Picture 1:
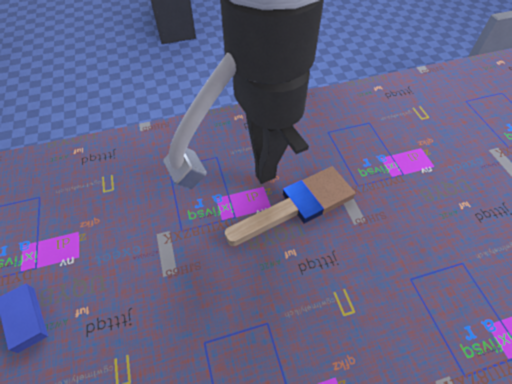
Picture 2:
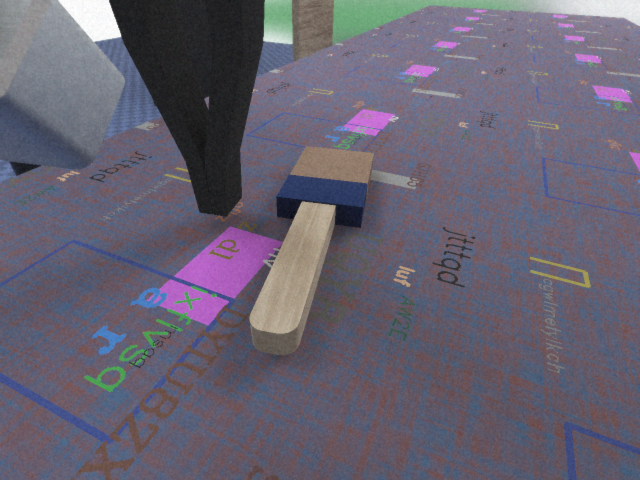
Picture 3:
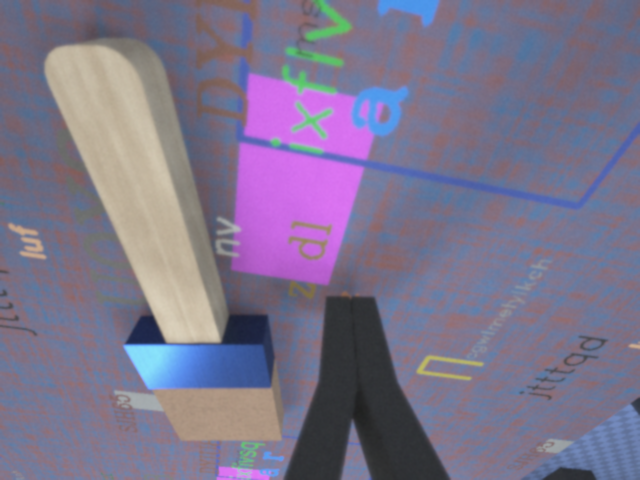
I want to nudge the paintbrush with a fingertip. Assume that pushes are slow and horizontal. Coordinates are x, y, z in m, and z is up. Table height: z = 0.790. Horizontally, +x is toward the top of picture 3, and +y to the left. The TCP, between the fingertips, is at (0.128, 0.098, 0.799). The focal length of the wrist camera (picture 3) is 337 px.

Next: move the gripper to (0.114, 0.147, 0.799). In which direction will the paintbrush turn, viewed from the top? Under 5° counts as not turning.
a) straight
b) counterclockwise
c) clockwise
a

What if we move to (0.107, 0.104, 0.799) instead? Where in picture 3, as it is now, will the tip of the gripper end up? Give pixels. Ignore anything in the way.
(328, 357)

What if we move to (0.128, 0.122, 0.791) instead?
(279, 302)
